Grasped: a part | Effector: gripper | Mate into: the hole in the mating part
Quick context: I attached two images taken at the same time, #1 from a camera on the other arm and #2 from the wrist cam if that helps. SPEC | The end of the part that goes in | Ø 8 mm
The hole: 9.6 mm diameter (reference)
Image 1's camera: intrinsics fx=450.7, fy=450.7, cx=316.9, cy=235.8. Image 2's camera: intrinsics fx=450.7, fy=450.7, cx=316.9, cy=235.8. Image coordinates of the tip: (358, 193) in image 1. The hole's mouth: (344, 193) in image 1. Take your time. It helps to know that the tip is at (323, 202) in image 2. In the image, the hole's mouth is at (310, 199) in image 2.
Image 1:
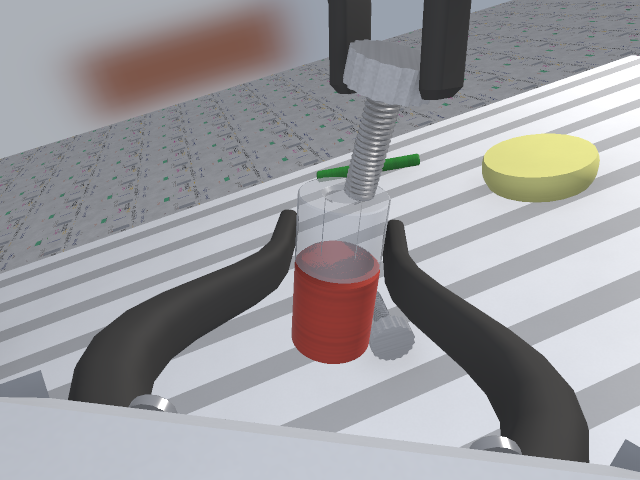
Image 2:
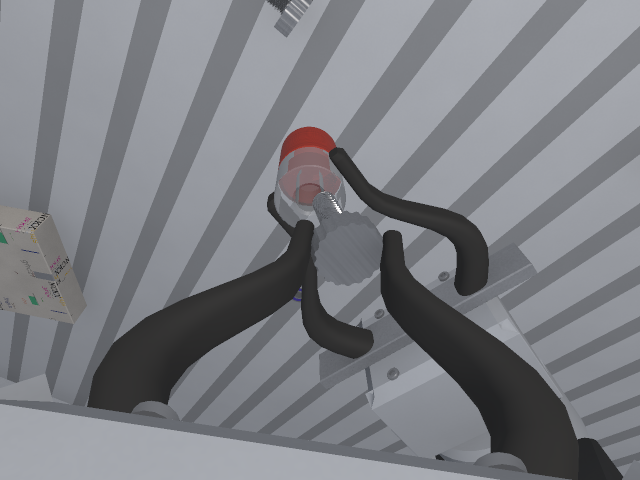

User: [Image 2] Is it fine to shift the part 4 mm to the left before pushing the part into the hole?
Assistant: No. Tilt the part's tail end 10 degrees to the left, pivoting on its tip. Then make that move, and push it straight in.
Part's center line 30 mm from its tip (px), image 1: (391, 70)
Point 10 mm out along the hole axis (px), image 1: (348, 155)
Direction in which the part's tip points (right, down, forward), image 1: [-0.17, 0.79, 0.59]
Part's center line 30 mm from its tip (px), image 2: (347, 249)
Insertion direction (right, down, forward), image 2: [-0.02, -0.47, 0.88]
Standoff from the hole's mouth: 2 mm
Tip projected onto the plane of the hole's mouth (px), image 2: (323, 199)
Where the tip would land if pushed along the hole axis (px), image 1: (358, 199)
